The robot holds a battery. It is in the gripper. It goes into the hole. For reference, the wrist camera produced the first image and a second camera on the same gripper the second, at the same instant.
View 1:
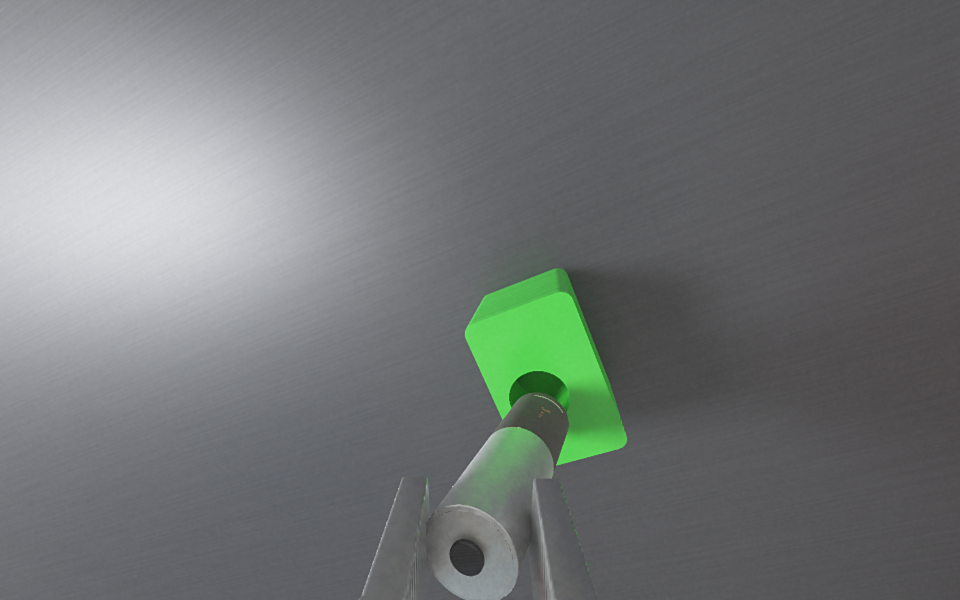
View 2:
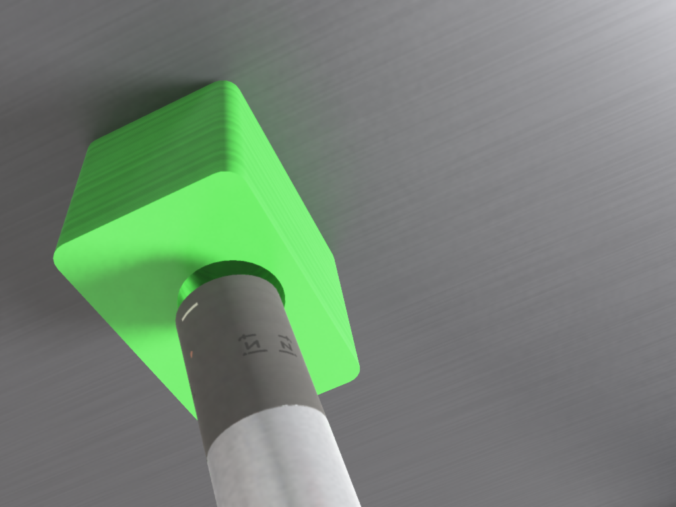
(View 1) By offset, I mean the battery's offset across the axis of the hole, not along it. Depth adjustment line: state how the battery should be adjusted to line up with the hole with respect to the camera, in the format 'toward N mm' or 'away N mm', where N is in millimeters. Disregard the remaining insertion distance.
toward 4.4 mm
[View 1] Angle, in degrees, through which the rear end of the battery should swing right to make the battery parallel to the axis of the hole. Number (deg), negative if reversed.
11
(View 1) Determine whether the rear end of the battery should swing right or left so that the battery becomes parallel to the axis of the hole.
Right
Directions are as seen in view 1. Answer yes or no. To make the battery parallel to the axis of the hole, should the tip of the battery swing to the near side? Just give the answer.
Yes
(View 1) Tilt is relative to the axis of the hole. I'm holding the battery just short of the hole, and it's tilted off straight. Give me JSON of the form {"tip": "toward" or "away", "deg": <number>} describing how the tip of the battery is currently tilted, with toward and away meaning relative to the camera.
{"tip": "away", "deg": 8}
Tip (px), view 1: (539, 420)
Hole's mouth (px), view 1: (539, 398)
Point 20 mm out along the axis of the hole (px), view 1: (537, 428)
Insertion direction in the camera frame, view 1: [0.15, -0.26, 0.95]
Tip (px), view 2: (228, 311)
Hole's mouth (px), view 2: (232, 303)
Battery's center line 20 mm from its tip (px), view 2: (253, 392)
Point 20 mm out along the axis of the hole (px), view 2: (234, 371)
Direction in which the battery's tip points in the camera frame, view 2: [-0.33, -0.67, 0.67]
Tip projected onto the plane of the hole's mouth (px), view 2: (228, 287)
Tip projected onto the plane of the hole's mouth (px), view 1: (539, 409)
